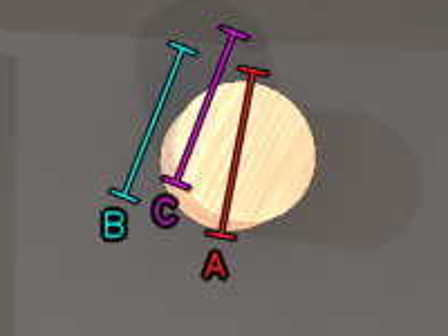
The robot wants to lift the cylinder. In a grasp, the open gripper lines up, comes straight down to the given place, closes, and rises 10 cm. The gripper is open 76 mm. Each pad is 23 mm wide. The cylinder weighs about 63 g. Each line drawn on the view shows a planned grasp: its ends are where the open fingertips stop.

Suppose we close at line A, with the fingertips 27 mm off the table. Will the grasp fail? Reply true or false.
false
